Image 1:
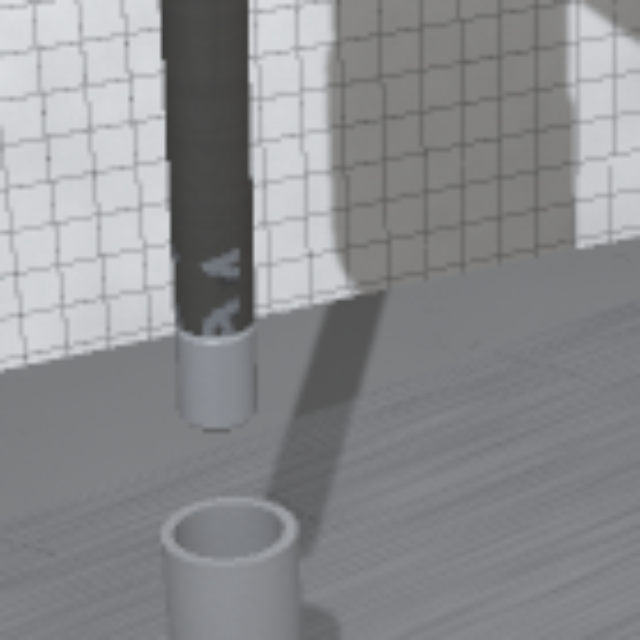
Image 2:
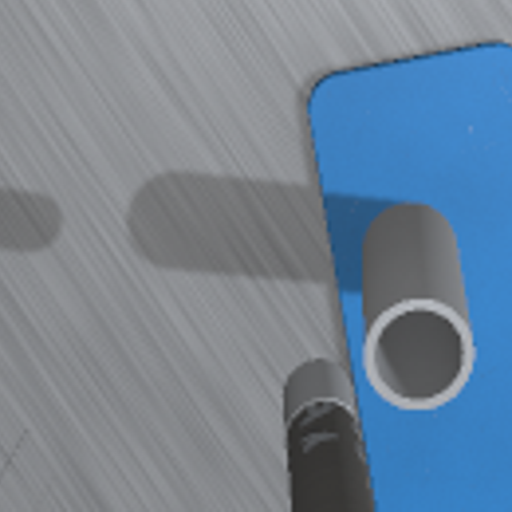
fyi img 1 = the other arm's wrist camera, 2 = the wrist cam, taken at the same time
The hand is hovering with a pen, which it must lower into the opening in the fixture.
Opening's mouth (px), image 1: [228, 530]
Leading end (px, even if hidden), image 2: [316, 391]
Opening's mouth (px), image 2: [419, 354]
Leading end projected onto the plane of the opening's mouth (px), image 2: [318, 364]
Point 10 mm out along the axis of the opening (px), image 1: [223, 461]
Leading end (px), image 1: [218, 414]
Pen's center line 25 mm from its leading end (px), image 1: [212, 246]
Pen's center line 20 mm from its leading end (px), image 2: [325, 457]
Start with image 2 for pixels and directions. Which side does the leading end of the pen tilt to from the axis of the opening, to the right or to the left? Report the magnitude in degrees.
5 degrees left
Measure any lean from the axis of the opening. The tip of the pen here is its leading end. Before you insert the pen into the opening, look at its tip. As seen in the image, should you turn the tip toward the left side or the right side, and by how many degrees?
The right side, 5 degrees
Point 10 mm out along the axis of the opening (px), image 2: [422, 386]
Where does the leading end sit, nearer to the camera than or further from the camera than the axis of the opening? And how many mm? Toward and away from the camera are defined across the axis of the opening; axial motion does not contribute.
0.6 mm further
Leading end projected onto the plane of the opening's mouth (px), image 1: [222, 471]
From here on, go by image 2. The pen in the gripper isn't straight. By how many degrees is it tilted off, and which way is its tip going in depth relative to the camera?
2°, tip away from the camera
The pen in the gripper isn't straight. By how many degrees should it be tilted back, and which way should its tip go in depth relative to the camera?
2°, tip toward the camera
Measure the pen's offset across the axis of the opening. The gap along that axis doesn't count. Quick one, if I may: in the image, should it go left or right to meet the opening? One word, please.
right
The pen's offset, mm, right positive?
-16.1 mm
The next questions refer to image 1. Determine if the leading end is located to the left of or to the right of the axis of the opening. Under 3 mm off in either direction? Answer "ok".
ok
